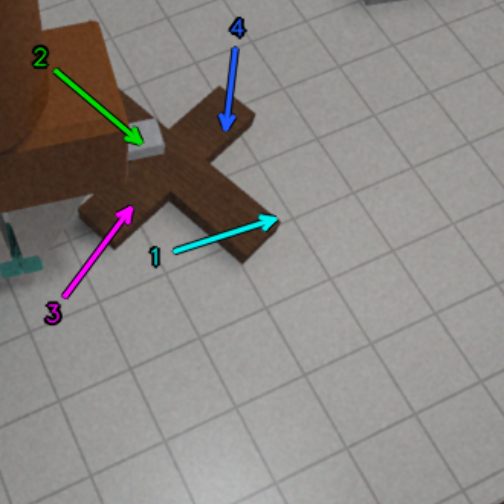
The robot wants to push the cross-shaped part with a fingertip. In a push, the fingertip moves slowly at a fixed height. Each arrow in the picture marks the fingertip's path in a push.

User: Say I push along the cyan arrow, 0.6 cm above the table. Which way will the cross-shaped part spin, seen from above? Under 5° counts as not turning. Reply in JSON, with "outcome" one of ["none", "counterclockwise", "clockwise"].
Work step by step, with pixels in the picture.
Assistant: The push goes from (175, 251) to (274, 219).
In the picture, it goes mostly right.
The center of mass is at (168, 165).
The push's line passes below the center of mass.
Pushing right, below the center of mass, turns it counterclockwise.
Answer: {"outcome": "counterclockwise"}
